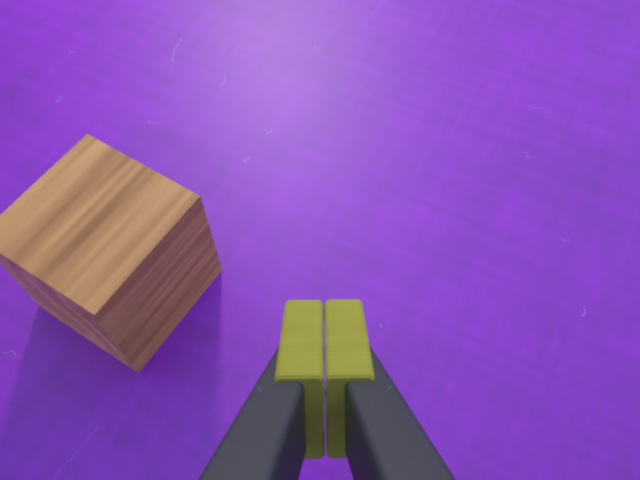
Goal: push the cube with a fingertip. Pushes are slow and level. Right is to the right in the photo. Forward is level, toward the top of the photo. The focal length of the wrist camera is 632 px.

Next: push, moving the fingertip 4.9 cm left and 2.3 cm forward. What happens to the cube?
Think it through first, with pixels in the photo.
The push goes from (323, 333) to (138, 251).
In the photo, it goes mostly left.
The center of mass is at (113, 255). Projected to the push's height, it's at (99, 231).
The push's line passes through the center of mass.
Pushing left, through the center of mass, slides it with almost no turn.
Answer: It slides along with almost no turn.
